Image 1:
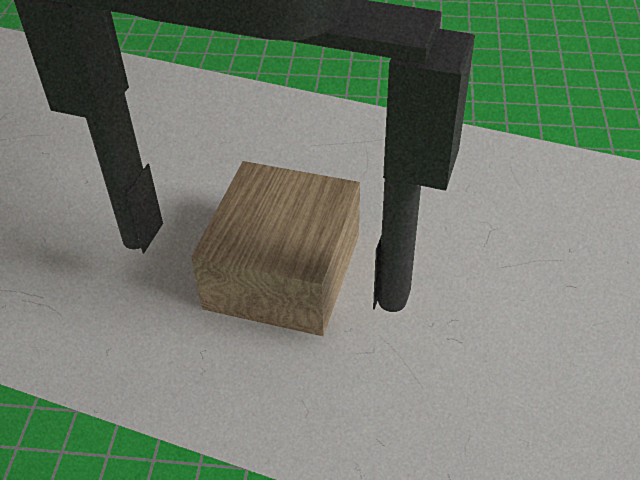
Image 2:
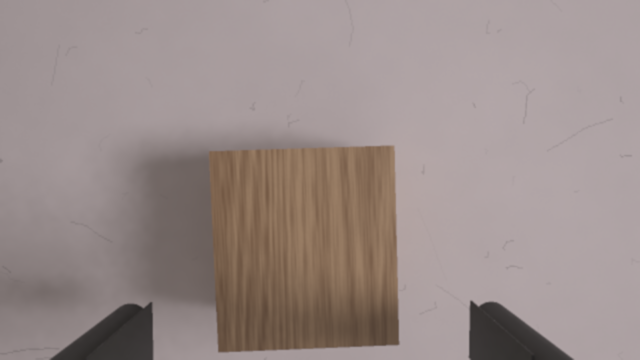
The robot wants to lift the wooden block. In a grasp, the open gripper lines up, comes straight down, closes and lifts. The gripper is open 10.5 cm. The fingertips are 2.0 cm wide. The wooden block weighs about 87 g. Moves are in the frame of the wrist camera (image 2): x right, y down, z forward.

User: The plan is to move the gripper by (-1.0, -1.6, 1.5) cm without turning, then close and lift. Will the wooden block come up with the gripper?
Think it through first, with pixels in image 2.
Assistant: Open fingertips: (142, 272) and (425, 271)
Their height above the table: 1.9 cm
Way in: clear.
The fingers overlap it by 1.8 cm from their tips.
Width at the pads: 5.9 cm
Once gripped, the pads press on it head-on.
Weight: about 87 g
Center of mass: (306, 238), 1.2 cm horizontally from the middle of where it's gripped
The pads can hold that.
Answer: Yes.

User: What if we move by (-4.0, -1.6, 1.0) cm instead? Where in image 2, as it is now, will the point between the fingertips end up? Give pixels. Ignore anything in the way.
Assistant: (202, 275)
